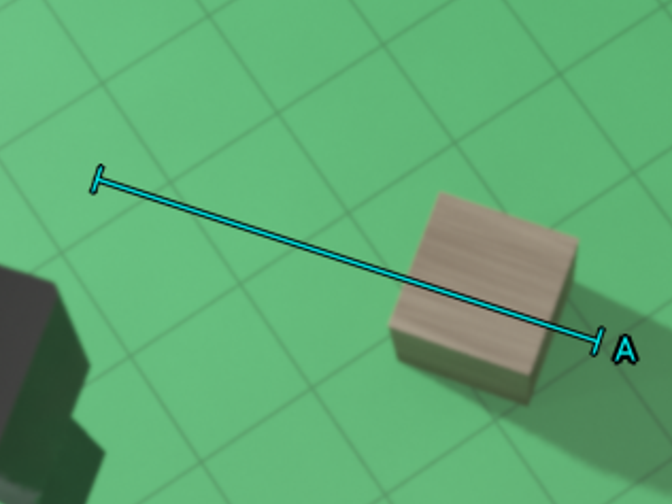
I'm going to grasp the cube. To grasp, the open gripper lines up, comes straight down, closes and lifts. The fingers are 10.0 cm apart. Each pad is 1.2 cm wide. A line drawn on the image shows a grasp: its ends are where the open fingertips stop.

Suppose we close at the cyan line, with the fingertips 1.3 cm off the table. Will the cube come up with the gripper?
Yes
